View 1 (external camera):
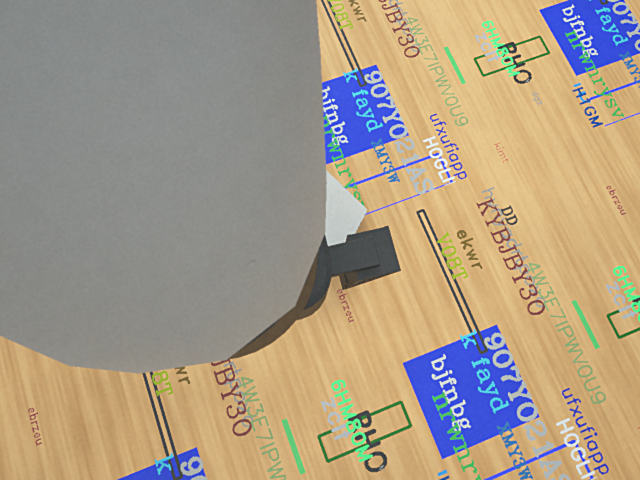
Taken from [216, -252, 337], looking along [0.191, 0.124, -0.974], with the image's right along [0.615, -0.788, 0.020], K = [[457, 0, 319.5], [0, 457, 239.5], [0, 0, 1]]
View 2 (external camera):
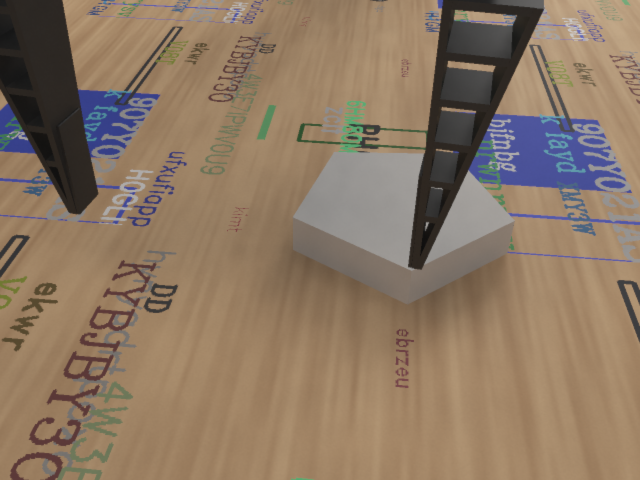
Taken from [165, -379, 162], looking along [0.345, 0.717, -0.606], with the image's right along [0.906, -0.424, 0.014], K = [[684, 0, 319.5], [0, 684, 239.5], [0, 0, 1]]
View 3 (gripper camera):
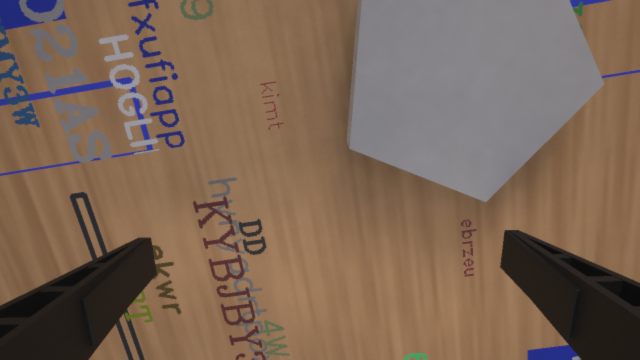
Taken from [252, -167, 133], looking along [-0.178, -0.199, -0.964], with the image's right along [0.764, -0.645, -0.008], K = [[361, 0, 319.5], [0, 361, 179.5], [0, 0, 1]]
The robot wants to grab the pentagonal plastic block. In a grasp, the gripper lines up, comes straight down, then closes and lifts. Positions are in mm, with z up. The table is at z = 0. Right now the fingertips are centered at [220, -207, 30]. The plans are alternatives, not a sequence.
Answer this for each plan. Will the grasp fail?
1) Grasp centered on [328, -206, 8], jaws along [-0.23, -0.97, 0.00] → Yes
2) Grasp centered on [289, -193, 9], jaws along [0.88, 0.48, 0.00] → No
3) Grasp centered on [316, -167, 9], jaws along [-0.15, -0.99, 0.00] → Yes
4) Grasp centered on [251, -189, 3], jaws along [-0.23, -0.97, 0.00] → Yes
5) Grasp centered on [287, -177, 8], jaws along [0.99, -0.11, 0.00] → No
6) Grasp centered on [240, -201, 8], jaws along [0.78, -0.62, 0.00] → Yes
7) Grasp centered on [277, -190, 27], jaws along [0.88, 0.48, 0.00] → Yes
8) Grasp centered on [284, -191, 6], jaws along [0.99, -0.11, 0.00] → No
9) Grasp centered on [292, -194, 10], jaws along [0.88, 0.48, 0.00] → No
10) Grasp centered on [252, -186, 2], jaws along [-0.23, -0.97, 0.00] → Yes
